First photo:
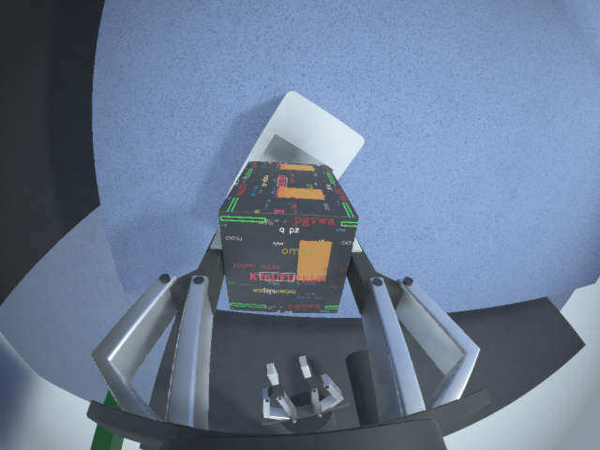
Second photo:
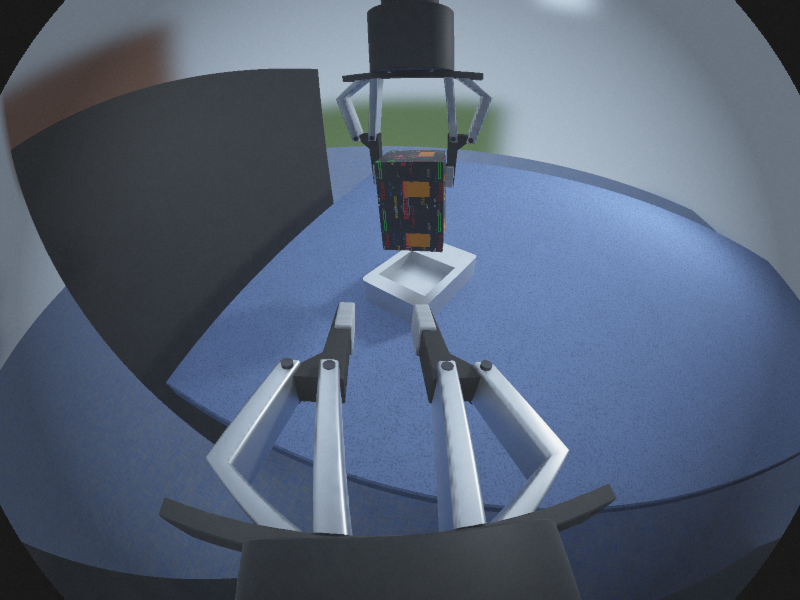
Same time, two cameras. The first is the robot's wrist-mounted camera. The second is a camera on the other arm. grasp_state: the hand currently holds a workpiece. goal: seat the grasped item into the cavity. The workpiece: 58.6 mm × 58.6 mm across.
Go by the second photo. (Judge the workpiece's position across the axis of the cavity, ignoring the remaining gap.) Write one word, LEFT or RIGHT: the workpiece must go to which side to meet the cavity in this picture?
RIGHT

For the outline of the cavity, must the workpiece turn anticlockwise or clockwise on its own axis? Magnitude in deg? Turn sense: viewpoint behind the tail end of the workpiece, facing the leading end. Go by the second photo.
Clockwise, 28°

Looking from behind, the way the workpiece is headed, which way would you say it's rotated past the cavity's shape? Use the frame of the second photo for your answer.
Counterclockwise.

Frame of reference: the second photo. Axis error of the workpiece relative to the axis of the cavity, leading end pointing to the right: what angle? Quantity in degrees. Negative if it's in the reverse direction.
2
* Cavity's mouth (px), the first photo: (286, 180)
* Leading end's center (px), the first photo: (286, 199)
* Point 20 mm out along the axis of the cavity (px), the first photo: (287, 187)
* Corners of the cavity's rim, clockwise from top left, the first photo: (275, 133), (333, 169), (297, 221), (241, 191)
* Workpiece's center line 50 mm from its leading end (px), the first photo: (286, 231)
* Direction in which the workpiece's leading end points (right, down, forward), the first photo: [-0.04, -0.47, 0.88]
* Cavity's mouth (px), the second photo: (417, 270)
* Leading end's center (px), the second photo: (416, 237)
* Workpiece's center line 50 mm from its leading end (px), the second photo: (414, 192)
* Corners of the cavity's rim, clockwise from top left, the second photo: (378, 274), (411, 250), (455, 267), (424, 296)
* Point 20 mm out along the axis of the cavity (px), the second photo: (417, 256)
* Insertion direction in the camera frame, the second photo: [0.03, 0.75, 0.66]
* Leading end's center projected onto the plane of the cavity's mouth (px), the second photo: (416, 271)
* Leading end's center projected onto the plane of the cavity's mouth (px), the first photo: (285, 180)

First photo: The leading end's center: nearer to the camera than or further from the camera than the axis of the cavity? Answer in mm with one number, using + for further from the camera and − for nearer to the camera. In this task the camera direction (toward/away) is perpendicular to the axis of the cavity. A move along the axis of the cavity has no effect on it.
0.5
